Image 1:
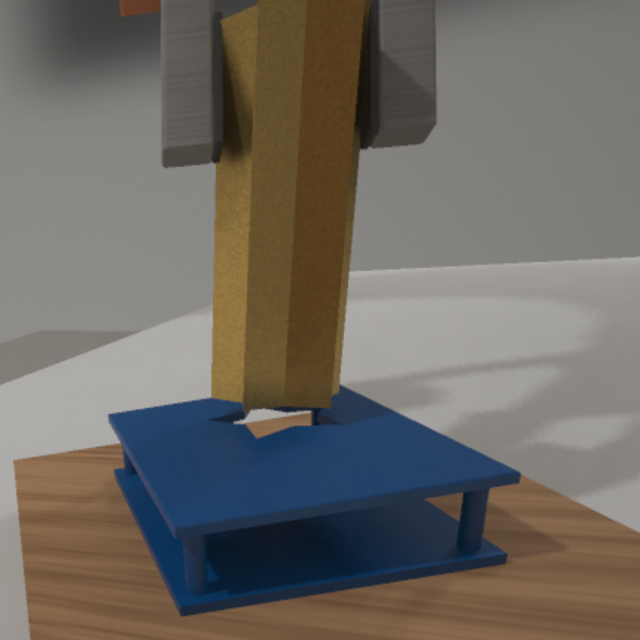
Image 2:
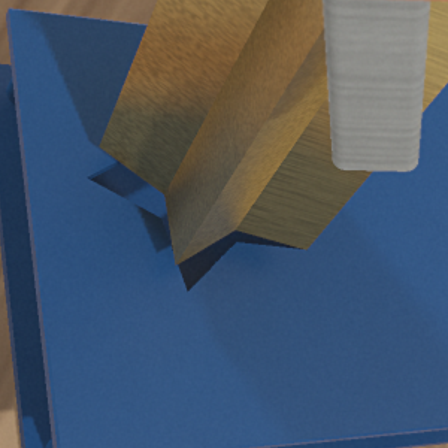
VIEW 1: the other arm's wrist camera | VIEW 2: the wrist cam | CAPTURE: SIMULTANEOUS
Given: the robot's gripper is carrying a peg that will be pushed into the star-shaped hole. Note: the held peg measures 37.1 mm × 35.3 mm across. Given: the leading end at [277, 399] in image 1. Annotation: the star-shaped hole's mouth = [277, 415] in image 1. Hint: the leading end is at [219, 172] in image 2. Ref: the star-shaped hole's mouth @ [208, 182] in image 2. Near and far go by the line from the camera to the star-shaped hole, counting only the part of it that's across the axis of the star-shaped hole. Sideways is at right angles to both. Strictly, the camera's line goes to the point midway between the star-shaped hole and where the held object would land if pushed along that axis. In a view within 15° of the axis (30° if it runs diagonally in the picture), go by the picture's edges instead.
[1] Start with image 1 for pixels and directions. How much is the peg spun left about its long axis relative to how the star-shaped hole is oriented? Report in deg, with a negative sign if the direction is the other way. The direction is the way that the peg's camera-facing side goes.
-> 13
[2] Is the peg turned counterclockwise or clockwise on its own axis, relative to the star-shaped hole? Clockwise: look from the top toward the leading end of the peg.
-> Clockwise
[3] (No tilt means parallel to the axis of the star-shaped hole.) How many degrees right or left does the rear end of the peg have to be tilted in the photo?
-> 3° left.
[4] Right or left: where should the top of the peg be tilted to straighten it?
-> left
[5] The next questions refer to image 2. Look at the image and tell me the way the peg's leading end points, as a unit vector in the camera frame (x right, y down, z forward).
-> [-0.48, 0.34, 0.81]
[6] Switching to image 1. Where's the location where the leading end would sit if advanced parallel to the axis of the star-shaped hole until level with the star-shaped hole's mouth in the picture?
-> [277, 415]
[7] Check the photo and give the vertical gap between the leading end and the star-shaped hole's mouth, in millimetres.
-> 4.9 mm
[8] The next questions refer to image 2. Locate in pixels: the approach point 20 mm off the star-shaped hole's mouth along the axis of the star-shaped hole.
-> [252, 136]
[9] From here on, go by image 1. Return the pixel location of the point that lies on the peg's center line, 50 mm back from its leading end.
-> [287, 212]
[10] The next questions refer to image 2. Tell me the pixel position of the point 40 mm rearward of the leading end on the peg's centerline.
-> [296, 43]
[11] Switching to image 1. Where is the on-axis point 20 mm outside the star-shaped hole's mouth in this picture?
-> [277, 347]
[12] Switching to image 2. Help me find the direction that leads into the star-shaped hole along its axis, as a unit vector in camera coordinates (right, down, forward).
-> [-0.55, 0.26, 0.79]
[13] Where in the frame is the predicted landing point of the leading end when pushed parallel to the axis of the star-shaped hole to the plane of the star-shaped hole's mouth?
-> [208, 182]
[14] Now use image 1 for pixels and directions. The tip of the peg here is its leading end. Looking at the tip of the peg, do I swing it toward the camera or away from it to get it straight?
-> Away
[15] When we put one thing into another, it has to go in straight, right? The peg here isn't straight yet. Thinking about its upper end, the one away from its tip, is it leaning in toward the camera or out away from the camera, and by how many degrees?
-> Out away from the camera, 6 degrees.
